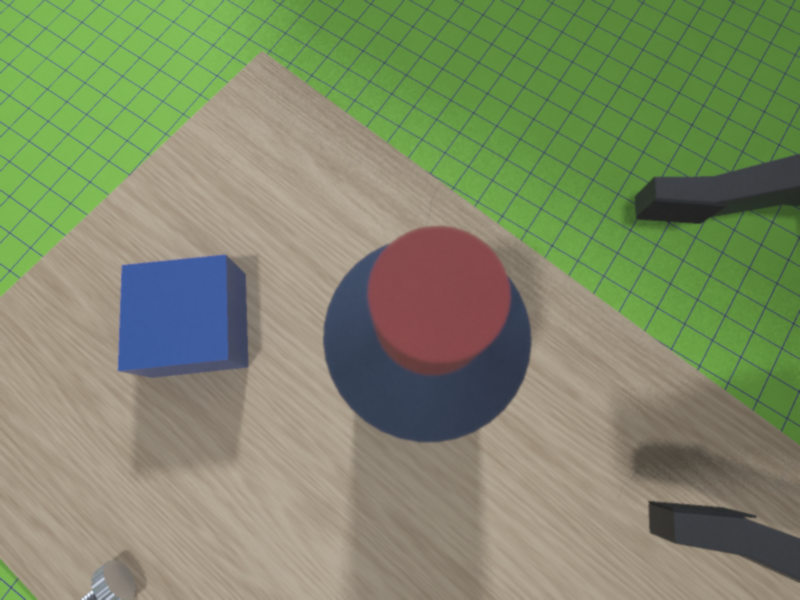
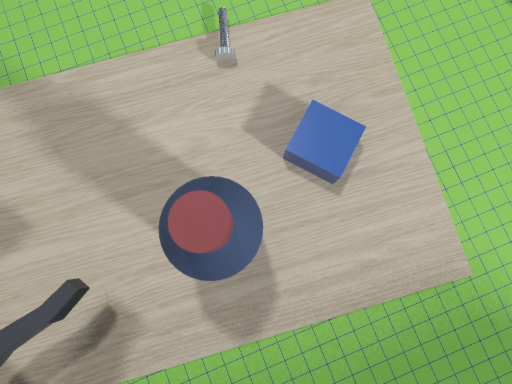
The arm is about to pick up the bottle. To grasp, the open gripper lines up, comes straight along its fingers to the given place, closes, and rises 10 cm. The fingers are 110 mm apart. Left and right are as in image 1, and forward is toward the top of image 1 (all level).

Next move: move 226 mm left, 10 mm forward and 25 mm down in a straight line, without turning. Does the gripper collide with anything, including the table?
Yes.
